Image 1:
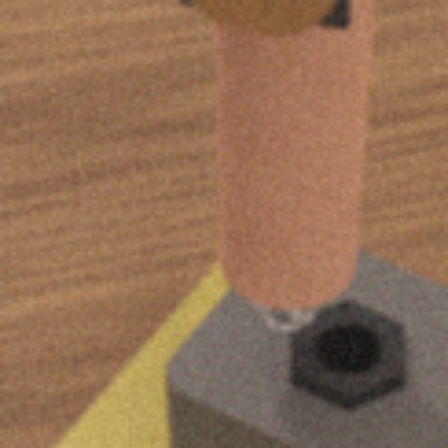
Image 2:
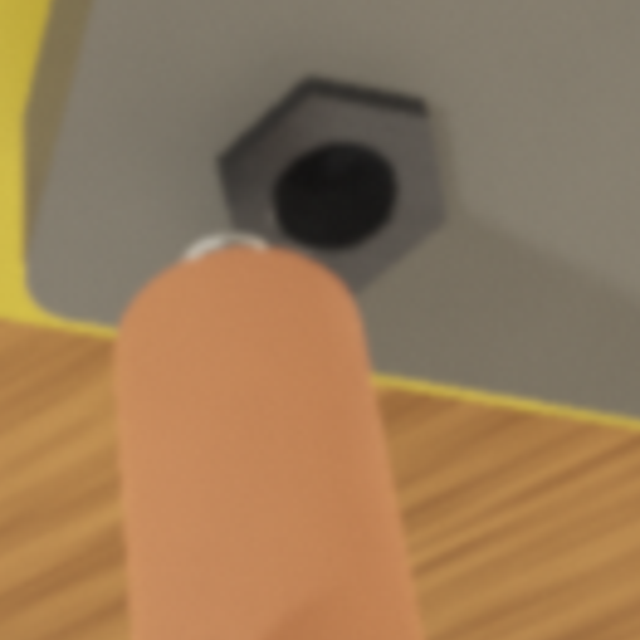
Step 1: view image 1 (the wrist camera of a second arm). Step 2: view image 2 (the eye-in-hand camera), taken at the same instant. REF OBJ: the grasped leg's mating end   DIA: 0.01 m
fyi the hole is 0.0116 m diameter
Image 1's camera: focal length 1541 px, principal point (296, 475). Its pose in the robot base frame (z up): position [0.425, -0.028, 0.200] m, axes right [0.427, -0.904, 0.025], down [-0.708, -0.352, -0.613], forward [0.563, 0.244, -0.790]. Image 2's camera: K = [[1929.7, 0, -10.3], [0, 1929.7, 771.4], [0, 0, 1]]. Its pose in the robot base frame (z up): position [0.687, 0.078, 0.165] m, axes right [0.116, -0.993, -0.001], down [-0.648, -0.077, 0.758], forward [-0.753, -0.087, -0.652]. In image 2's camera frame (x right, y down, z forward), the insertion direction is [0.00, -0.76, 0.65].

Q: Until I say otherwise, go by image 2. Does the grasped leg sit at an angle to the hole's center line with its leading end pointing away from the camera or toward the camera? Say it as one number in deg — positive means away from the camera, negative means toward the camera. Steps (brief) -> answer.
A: If it were straight, the grasped leg would be seen about 35° from end-on
It's seen about 35° from end-on
Its tail end leans 35 - 35 = 0°
Answer: 0

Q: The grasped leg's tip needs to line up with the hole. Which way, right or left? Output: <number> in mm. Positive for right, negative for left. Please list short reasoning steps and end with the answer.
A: Leading end at (227, 277), hole at (334, 200)
Gap along the axis ≈ 8.1 mm
Pushed straight in, it lands at (220, 226)
Its miss has a component of 117.2 px left
Scale that way ≈ 10.93 px/mm
Offset = 117.2 / 10.93 = 10.7 mm
Answer: +10.7
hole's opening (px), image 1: (348, 347)
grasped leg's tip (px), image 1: (285, 309)
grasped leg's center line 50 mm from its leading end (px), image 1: (292, 56)
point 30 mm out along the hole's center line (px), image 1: (358, 213)
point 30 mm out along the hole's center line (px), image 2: (376, 405)
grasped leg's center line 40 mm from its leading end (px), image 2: (267, 582)
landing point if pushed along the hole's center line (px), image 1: (284, 343)

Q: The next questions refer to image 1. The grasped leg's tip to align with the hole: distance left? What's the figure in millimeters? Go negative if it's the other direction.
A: -10.7

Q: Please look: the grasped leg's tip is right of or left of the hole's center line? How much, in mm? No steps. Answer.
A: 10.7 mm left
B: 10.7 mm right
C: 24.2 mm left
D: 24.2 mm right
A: A
